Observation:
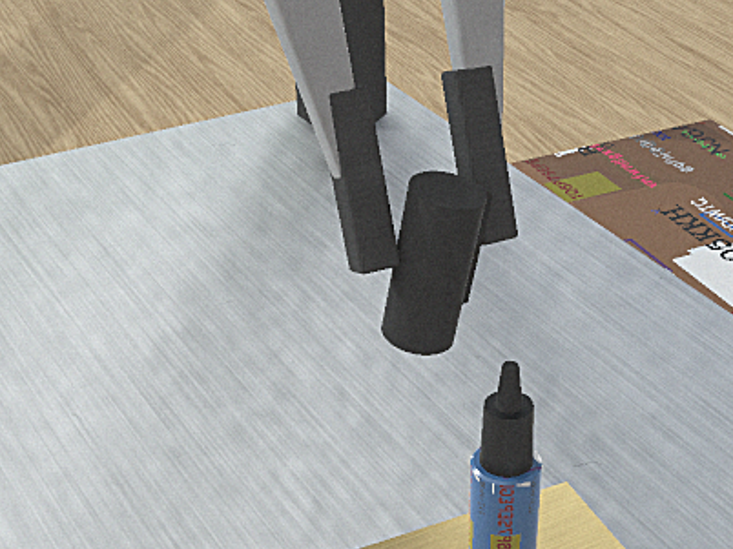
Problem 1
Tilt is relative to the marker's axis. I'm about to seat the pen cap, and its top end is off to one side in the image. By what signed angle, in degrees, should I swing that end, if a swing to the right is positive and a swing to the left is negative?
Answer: -10°
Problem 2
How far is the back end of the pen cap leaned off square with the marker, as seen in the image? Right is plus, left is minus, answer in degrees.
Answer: 10°
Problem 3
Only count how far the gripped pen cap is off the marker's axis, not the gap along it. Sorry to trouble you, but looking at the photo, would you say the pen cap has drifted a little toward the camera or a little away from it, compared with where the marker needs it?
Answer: away
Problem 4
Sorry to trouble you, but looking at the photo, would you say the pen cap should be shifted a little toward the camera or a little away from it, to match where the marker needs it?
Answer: toward
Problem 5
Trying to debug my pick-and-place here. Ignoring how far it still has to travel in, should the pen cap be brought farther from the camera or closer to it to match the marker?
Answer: Closer
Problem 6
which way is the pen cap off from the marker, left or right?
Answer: left
